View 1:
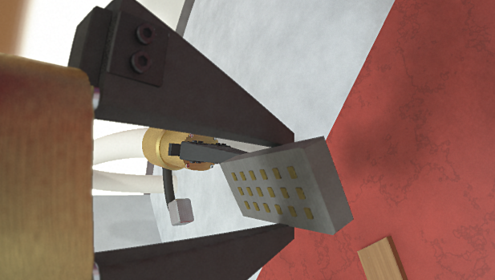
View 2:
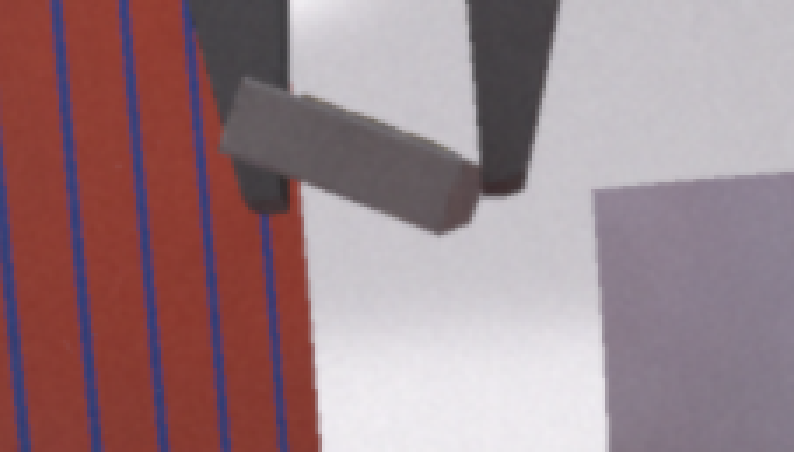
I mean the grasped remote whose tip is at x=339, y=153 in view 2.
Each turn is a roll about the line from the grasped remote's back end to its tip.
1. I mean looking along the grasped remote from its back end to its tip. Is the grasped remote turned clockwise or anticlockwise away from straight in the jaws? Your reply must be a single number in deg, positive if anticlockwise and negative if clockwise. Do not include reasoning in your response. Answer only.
26
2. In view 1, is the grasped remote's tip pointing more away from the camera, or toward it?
Away
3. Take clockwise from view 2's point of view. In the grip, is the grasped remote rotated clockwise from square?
Yes
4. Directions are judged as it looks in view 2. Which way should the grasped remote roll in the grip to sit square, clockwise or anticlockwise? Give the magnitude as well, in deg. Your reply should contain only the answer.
26 degrees anticlockwise
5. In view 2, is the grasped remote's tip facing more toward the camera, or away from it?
Toward
